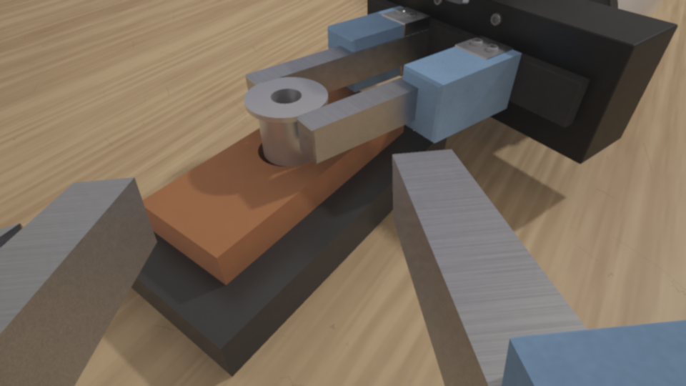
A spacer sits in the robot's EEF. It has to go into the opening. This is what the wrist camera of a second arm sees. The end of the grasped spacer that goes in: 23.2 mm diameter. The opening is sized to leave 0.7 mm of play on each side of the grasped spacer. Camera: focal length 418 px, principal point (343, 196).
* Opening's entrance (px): (287, 148)
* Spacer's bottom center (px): (292, 149)
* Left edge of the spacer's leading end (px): (263, 152)
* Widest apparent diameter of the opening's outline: 59 px
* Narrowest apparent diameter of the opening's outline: 34 px
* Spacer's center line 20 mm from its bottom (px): (287, 106)
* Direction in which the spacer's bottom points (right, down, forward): [0.01, 0.75, 0.67]
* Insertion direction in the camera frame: [0.02, 0.74, 0.67]
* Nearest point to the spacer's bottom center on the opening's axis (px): (287, 147)
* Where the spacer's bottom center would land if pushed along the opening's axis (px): (292, 149)
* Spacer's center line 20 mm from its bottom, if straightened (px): (286, 106)
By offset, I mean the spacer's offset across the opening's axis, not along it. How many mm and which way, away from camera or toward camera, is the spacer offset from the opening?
1.5 mm toward the camera.
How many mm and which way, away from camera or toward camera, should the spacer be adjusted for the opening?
1.5 mm away from the camera.
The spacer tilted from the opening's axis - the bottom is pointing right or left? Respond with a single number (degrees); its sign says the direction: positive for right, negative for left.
-1
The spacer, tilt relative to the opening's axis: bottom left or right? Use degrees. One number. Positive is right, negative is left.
-1
